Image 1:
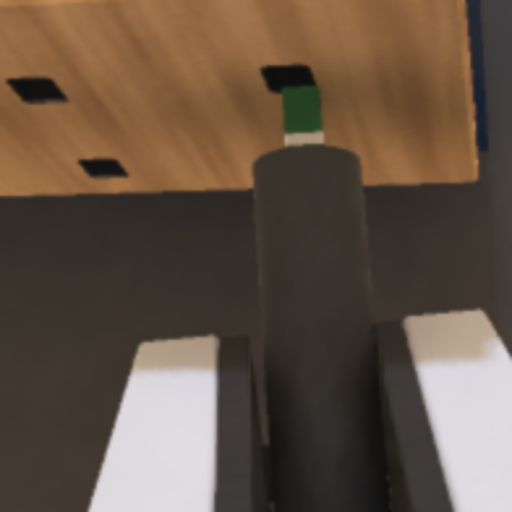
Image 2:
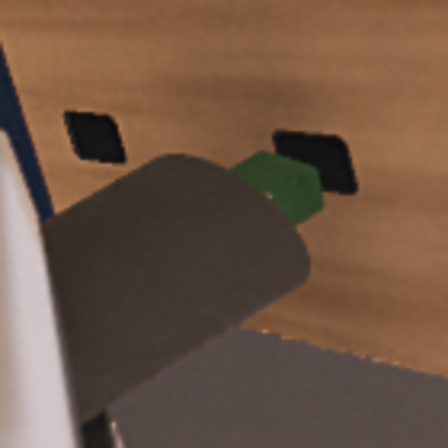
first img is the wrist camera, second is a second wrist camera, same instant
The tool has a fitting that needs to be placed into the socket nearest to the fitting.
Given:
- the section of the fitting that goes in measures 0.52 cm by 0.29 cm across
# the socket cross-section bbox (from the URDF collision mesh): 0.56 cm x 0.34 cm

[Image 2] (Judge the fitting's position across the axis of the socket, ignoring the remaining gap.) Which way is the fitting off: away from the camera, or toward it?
away
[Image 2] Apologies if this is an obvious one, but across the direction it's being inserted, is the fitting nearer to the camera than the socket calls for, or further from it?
further
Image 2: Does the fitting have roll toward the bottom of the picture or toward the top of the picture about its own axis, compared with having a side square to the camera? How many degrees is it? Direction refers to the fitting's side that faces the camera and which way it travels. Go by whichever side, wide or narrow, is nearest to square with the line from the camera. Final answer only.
down, 32 degrees
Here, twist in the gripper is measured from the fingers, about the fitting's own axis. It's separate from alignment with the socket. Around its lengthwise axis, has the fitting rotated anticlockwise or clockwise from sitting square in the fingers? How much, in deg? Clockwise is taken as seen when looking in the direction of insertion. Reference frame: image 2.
anticlockwise, 1 degree
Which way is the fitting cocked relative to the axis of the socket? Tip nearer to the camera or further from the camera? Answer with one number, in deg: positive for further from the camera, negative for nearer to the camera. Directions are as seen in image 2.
-7
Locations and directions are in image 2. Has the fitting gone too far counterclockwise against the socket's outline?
No
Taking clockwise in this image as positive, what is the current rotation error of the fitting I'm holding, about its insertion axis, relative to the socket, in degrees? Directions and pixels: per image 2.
+6°
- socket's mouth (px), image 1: (289, 79)
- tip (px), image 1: (301, 94)
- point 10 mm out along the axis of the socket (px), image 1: (290, 206)
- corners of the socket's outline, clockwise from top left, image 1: (261, 67), (306, 65), (315, 90), (272, 92)
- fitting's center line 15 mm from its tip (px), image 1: (315, 293)
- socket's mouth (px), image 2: (314, 162)
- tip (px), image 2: (293, 178)
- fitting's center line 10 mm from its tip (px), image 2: (162, 256)
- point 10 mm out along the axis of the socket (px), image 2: (193, 236)
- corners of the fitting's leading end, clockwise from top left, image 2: (260, 147), (317, 167), (327, 210), (270, 189)
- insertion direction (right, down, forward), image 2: [0.78, -0.44, 0.45]
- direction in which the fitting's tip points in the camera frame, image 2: [0.82, -0.47, 0.33]
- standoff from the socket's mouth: 0.9 mm
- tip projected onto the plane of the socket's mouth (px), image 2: (303, 172)
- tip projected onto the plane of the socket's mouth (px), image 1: (301, 83)
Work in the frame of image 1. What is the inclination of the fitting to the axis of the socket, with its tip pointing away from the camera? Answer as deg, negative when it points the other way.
-6
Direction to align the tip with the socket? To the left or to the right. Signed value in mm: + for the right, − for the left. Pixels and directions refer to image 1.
-0.9
